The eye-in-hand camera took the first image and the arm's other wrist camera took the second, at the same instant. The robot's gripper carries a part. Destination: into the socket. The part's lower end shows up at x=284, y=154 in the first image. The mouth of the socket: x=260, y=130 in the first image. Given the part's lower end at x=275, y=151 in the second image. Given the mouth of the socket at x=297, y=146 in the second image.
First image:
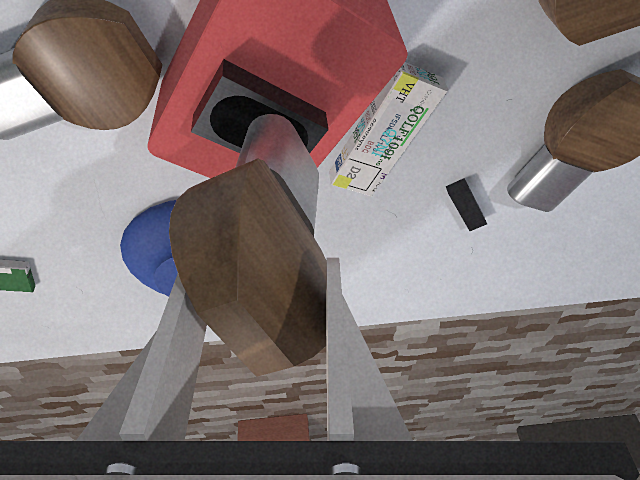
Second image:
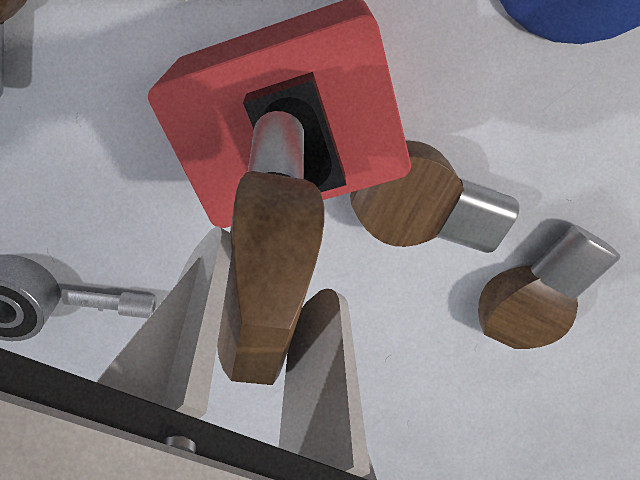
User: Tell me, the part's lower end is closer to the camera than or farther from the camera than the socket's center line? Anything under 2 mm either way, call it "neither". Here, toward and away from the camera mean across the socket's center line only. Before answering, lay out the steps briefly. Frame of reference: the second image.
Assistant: The second image: tip at x=275, y=151, socket at x=297, y=146
The first image: tip at x=284, y=154, socket at x=260, y=130
Let g be the gap along the axis, d the offset away from the second image's camera, and s the offset to the right in the second image
s ≈ -7.1 mm
In the second image it looks 2.2 mm out along the axis: 0.39 g + 0.92 d + 0.05 s = 2.2
In the first image it looks 7.4 mm out along the axis: 0.6 g - 0.65 d + 0.46 s = 7.4
Solving: g = 14.2 mm, d = -3.3 mm
So: Closer
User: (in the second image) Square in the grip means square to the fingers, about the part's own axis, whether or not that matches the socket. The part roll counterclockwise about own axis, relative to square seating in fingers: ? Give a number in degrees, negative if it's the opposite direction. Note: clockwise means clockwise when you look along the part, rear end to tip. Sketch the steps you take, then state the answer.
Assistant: Across its tip, its midline runs from x=252, y=147 to x=297, y=155
Square in the fingers, that would run from x=256, y=139 to x=293, y=163
So it's rolled about 26° counterclockwise
So: +26
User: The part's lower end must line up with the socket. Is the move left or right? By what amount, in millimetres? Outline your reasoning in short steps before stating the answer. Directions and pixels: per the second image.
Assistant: Tip at x=275, y=151, socket at x=297, y=146
Gap along the axis ≈ 14.3 mm
Pushed straight in, it lands at x=277, y=134
Its miss has a component of 20.6 px left
Scale that way ≈ 2.88 px/mm
Offset = 20.6 / 2.88 = 7.2 mm
So: 7.2 mm right
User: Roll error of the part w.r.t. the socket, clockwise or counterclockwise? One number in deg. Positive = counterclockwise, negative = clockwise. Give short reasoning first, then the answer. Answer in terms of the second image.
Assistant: Across its tip, its midline runs from x=252, y=147 to x=297, y=155
Matched to the socket, that would run from x=253, y=157 to x=296, y=145
So it's rolled about 30° clockwise
So: -30
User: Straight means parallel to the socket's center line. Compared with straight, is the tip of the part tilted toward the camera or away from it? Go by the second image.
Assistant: The tip is tilted 12° toward the camera.
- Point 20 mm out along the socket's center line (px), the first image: x=260, y=169
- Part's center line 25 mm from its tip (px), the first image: x=275, y=199
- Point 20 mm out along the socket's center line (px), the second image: x=295, y=170
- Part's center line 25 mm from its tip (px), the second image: x=271, y=202
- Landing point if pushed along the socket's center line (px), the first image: x=283, y=127
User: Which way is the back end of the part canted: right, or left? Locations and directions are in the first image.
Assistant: It's canted left.
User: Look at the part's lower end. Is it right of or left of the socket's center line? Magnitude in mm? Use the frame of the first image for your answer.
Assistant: 7.7 mm right
